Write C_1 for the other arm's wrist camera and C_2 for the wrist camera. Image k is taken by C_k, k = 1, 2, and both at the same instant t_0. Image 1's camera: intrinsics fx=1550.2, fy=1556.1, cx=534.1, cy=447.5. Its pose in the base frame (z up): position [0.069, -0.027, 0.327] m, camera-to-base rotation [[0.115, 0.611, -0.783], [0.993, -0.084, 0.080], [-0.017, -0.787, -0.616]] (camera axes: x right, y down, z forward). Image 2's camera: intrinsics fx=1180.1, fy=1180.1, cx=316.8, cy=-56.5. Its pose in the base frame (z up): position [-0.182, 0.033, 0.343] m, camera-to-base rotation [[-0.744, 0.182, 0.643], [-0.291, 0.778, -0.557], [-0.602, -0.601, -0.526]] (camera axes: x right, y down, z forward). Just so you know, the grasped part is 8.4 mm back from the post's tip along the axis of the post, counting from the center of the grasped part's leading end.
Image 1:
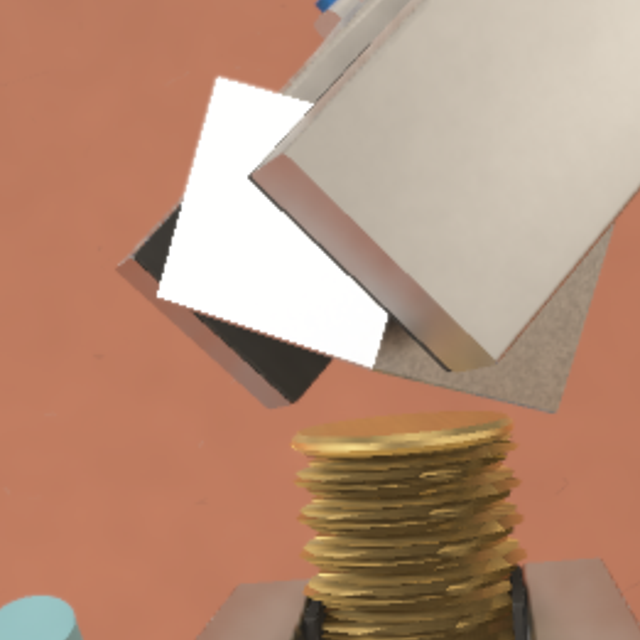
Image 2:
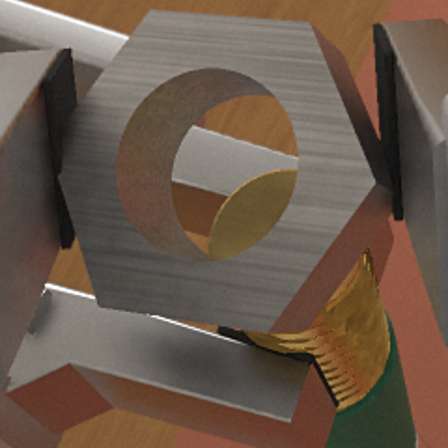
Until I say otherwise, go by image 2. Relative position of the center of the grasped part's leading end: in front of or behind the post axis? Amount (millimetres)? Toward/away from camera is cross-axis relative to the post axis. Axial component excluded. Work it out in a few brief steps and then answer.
Image 2: leading end at (251, 179), post at (285, 238)
Image 1: leading end at (354, 348), post at (402, 423)
Let g be the gap along the axis, d the offset away from image 2's camera, and s the offset to the right in image 2
s ≈ -1.6 mm
In image 2 it looks 9.4 mm out along the axis: 0.43 g + 0.9 d + 0.01 s = 9.4
In image 1 it looks 7.8 mm out along the axis: 1.0 g - 0.06 d + 0.08 s = 7.8
Solving: g = 8.3 mm, d = 6.5 mm
Answer: Behind, 6.5 mm

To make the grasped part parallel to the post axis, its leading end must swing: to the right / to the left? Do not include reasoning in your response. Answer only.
Left

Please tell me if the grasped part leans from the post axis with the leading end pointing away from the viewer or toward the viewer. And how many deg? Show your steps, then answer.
Leading end at (251, 179)
20 mm back along its center line: (206, 163)
If it were straight, that would be at (225, 109)
The difference has a component of 37.7 px toward the viewer
At about 6.72 px/mm, that's 37.7 / 6.72 = 5.6 mm
Its back end leans asin(5.6 / 20) = 16° that way, so its leading end points away from the viewer
Answer: Away, 16°
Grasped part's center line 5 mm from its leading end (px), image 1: (368, 299)
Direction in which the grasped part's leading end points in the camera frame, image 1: [-0.29, 0.95, 0.09]
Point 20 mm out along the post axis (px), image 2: (263, 175)
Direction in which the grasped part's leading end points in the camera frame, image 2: [0.23, 0.29, 0.93]
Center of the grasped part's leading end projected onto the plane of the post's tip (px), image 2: (261, 204)
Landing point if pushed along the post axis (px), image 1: (361, 431)
